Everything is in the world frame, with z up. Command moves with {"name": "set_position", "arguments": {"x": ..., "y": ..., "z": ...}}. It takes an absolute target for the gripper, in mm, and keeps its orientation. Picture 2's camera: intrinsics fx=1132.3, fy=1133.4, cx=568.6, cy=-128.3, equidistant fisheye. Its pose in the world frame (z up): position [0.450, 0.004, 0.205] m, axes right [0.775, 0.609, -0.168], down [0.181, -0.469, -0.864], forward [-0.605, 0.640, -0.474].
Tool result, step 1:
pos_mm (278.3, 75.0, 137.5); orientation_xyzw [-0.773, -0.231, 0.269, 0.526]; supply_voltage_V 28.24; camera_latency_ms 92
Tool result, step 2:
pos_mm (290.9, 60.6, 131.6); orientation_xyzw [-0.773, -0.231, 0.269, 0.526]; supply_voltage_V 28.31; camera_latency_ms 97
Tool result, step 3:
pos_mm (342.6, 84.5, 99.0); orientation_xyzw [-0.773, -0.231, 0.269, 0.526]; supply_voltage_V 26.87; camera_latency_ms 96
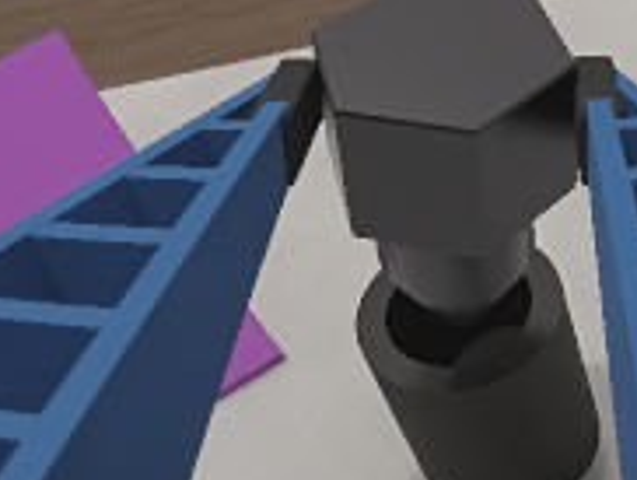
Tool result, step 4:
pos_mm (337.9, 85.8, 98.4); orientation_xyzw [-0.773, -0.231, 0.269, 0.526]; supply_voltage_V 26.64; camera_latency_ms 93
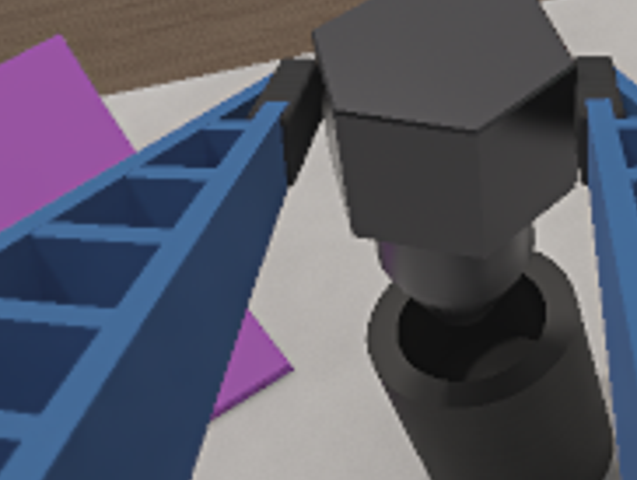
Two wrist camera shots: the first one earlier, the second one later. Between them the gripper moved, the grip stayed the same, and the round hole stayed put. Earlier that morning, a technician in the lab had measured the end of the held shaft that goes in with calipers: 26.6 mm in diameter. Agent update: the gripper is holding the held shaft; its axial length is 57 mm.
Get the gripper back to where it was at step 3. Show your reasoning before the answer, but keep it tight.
Now at (337.9, 85.8, 98.4)
Move by (4.7, -1.3, 0.6)
x: 337.9 + 4.7 = 342.6
y: 85.8 - 1.3 = 84.5
z: 98.4 + 0.6 = 99.0
So: {"name": "set_position", "arguments": {"x": 342.6, "y": 84.5, "z": 99.0}}
